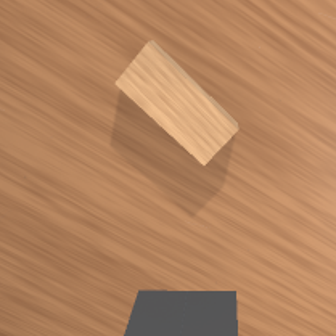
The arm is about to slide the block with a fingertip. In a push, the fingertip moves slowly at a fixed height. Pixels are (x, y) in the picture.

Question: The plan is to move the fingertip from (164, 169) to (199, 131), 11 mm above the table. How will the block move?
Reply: It slides, and turns counterclockwise by about 35° (seen from above).
